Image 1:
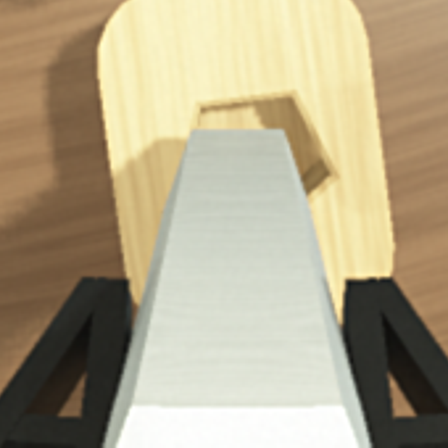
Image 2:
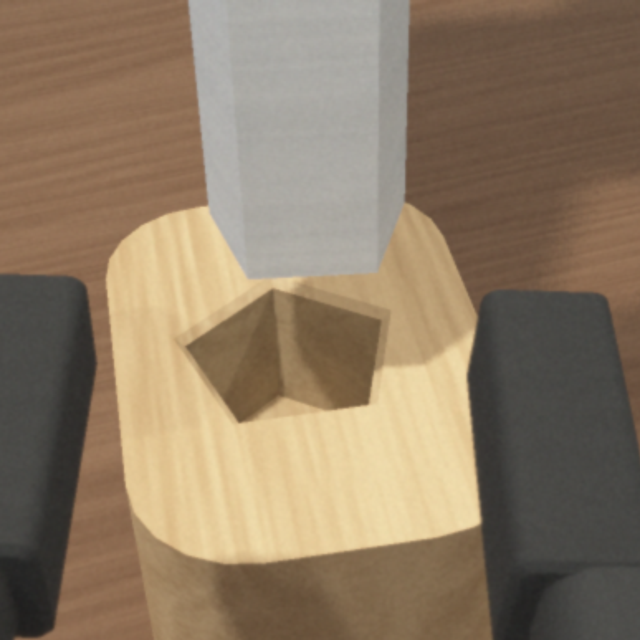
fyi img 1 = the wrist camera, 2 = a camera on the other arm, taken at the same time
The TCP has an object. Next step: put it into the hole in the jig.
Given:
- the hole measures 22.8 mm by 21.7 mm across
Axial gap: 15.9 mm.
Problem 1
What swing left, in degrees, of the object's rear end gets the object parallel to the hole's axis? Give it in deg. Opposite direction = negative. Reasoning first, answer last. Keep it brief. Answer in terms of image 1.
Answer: Tip at [237, 188]
50 mm back along its center line: [237, 307]
If it were straight, that would be at [233, 288]
The difference has a component of 3.8 px right
At about 10.33 px/mm, that's 3.8 / 10.33 = 0.4 mm
Its rear end leans asin(0.4 / 50) = 0° that way
Answer: 0
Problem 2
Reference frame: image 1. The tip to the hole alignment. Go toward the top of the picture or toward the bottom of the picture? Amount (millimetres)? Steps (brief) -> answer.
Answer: Tip at [237, 188], hole at [254, 163]
Gap along the axis ≈ 15.9 mm
Pushed straight in, it lands at [237, 168]
Its miss has a component of 5.3 px toward the bottom of the picture
Scale that way ≈ 6.26 px/mm
Offset = 5.3 / 6.26 = 0.8 mm
Answer: up, 0.8 mm
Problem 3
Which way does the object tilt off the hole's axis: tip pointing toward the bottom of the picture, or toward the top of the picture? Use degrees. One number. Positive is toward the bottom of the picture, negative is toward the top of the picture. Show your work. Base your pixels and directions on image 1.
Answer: Tip at [237, 188]
50 mm back along its center line: [237, 307]
If it were straight, that would be at [233, 288]
The difference has a component of 19.3 px toward the bottom of the picture
At about 9.38 px/mm, that's 19.3 / 9.38 = 2.1 mm
Its rear end leans asin(2.1 / 50) = 2° that way, so its tip points toward the top of the picture
Answer: -2
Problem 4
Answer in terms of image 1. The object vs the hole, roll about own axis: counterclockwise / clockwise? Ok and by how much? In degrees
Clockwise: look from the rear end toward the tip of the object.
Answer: clockwise, 7°
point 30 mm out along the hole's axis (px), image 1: [256, 204]
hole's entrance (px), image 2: [289, 347]
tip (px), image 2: [308, 226]
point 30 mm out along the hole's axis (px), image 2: [279, 112]
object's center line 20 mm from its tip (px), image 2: [301, 45]
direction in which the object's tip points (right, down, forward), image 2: [0.04, 0.74, 0.67]
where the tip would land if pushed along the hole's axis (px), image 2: [311, 341]
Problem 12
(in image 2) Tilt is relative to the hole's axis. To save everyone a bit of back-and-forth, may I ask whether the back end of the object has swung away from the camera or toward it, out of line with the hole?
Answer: Away
